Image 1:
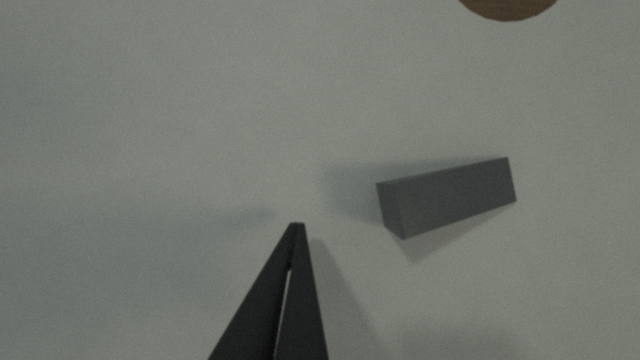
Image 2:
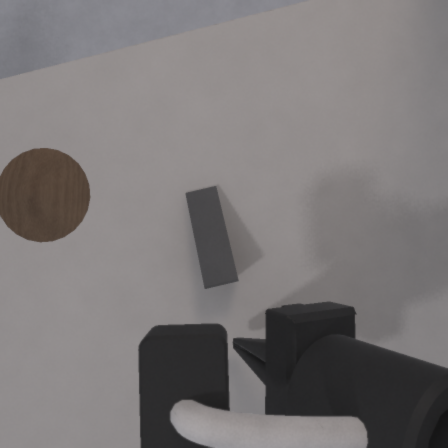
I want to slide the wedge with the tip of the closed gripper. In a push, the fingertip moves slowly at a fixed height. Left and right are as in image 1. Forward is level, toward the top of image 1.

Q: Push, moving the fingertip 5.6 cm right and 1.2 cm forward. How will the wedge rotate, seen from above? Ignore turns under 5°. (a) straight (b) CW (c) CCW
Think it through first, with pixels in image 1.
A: The push goes from (297, 225) to (398, 205).
In image 1, it goes mostly right.
The center of mass is at (434, 196). Projected to the push's height, it's at (440, 197).
The push's line passes through the center of mass.
Pushing right, through the center of mass, slides it with almost no turn.
Answer: a
